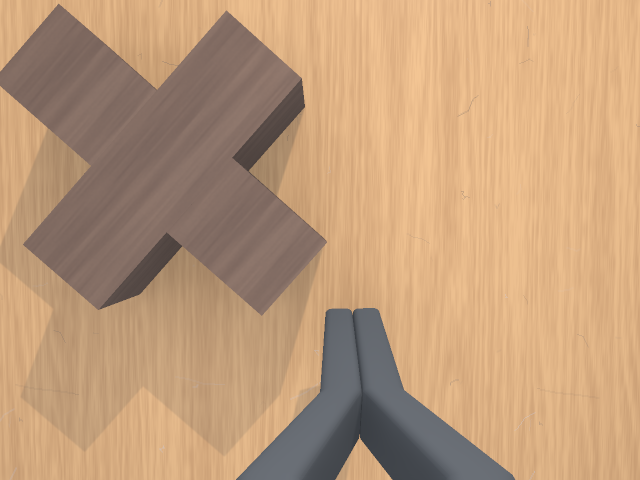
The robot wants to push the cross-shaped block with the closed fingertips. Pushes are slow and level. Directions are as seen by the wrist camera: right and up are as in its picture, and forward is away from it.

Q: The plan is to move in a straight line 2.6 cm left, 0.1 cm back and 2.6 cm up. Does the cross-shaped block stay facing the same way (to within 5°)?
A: Yes
